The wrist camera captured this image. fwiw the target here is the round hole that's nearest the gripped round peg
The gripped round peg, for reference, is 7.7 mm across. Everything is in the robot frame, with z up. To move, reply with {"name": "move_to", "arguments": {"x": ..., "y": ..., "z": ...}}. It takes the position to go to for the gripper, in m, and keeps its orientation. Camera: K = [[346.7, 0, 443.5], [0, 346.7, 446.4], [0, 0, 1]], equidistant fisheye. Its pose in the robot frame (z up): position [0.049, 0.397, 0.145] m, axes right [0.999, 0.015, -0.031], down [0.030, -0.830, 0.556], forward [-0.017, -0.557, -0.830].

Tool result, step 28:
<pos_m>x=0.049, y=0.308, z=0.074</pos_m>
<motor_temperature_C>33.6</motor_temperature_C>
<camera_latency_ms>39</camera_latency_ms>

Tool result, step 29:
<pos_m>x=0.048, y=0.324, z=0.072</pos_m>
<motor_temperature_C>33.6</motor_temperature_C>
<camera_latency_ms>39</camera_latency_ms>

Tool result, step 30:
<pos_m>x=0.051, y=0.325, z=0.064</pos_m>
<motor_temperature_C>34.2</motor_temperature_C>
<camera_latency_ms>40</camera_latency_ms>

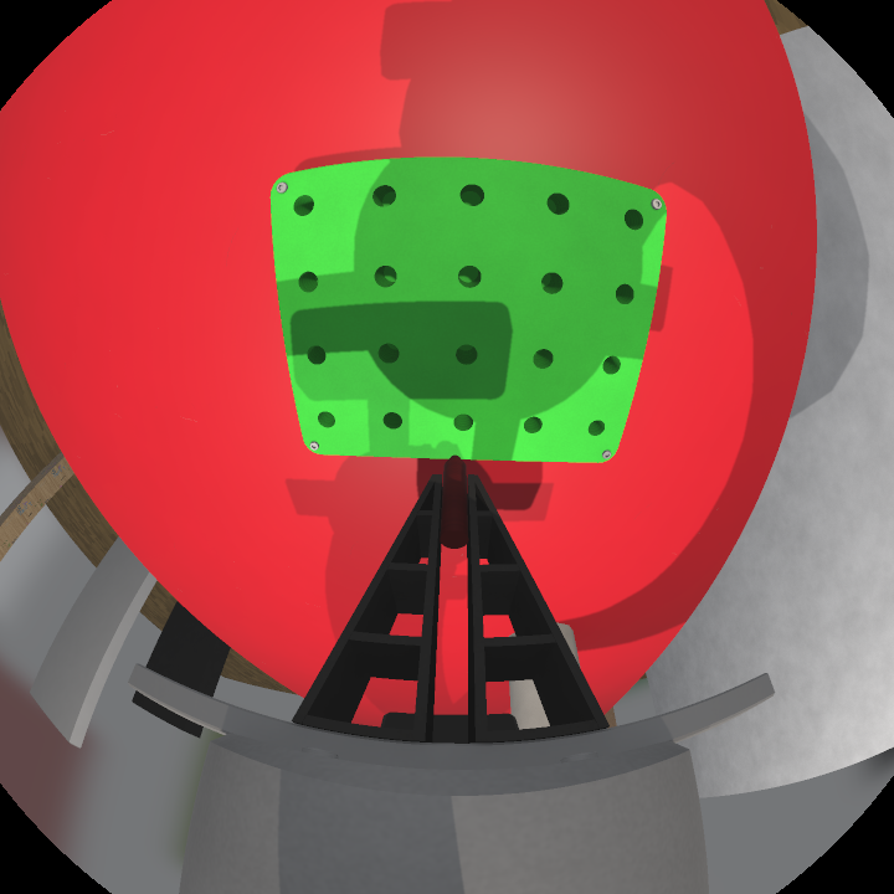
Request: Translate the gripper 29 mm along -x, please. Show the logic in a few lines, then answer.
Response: Now at x=0.051, y=0.325, z=0.064
Move by x=-0.029, y=0.000, z=0.000
x: 0.051 - 0.029 = 0.022
y: 0.325 + 0.000 = 0.325
z: 0.064 + 0.000 = 0.064
Answer: {"name": "move_to", "arguments": {"x": 0.022, "y": 0.325, "z": 0.064}}
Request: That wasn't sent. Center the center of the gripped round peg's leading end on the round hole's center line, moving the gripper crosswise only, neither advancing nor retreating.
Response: {"name": "move_to", "arguments": {"x": 0.054, "y": 0.326, "z": 0.064}}
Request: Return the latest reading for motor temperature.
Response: 34.2 C
